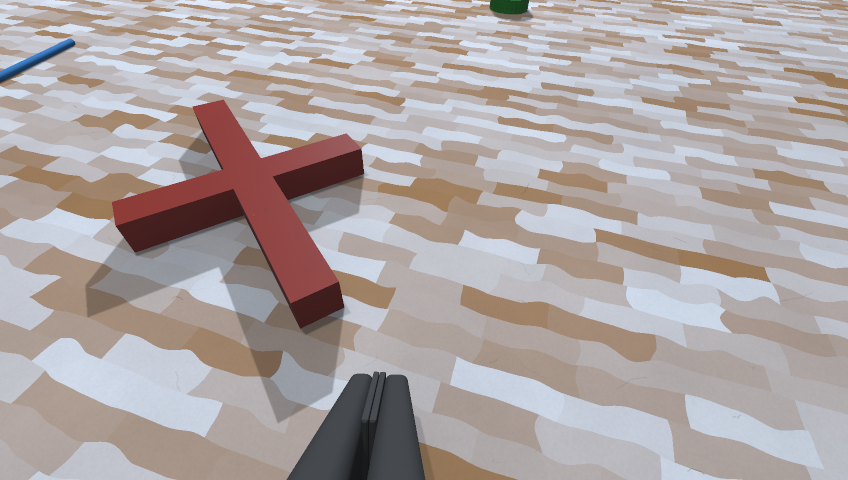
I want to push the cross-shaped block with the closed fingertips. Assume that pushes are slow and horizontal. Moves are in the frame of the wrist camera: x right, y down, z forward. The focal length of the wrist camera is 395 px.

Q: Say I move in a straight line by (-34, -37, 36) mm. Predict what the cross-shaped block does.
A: It slides along with almost no turn.

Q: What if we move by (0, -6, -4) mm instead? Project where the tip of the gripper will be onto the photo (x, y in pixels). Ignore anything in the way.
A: (377, 385)

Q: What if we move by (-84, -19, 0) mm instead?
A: (44, 330)

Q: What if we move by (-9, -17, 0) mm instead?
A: (342, 338)

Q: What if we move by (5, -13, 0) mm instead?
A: (397, 353)

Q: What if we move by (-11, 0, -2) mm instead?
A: (332, 408)
